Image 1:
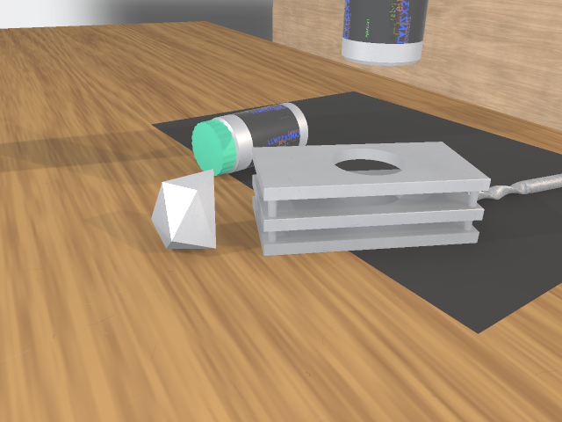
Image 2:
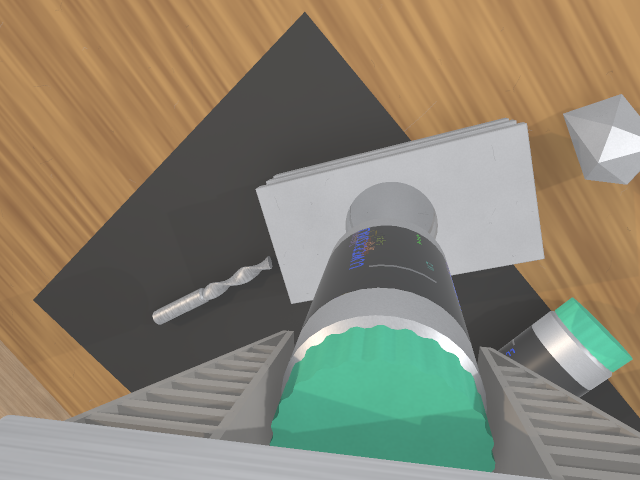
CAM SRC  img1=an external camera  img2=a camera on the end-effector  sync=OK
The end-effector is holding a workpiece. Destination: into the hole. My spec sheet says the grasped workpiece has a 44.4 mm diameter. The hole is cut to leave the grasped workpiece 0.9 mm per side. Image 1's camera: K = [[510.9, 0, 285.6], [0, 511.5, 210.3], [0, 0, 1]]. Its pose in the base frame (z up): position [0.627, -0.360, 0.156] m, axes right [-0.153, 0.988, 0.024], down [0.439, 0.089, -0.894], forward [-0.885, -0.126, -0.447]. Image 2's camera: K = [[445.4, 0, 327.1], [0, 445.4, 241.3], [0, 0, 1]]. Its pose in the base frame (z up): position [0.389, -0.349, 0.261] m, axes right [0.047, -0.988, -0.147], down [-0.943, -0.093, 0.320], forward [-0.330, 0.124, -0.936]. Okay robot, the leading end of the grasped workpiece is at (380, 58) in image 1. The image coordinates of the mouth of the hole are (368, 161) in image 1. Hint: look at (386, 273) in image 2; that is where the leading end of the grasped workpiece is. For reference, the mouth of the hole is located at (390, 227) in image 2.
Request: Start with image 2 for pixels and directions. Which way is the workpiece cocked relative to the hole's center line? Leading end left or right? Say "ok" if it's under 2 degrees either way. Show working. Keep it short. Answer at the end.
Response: Leading end at (386, 273)
50 mm back along its center line: (383, 345)
If it were straight, that would be at (382, 345)
The difference has a component of 0.9 px right
At about 3.74 px/mm, that's 0.9 / 3.74 = 0.2 mm
Its back end leans asin(0.2 / 50) = 0° that way
Final answer: ok

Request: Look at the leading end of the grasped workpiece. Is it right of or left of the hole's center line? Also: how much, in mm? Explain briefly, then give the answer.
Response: Leading end at (386, 273), hole at (390, 227)
Gap along the axis ≈ 62.1 mm
Pushed straight in, it lands at (389, 225)
Its miss has a component of 1.3 px left
Scale that way ≈ 2.0 px/mm
Offset = 1.3 / 2.0 = 0.6 mm
Final answer: 0.6 mm left

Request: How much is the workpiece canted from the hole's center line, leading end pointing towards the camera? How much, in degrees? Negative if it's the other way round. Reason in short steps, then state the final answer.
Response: Leading end at (386, 273)
50 mm back along its center line: (383, 345)
If it were straight, that would be at (382, 345)
The difference has a component of 0.2 px farther from the camera
At about 3.23 px/mm, that's 0.2 / 3.23 = 0.1 mm
Its back end leans asin(0.1 / 50) = 0° that way
Final answer: 0

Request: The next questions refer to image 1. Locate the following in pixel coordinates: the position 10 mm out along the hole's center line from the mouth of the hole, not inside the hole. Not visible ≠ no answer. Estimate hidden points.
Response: (370, 145)

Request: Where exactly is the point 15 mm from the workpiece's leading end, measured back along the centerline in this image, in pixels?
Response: (383, 31)

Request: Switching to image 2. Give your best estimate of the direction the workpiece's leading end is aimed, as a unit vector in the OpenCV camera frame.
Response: [0.14, -0.32, 0.94]

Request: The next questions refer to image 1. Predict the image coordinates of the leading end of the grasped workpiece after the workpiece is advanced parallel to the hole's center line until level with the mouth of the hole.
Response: (369, 161)

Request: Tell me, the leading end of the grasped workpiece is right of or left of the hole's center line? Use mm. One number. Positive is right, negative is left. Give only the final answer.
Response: 0.7
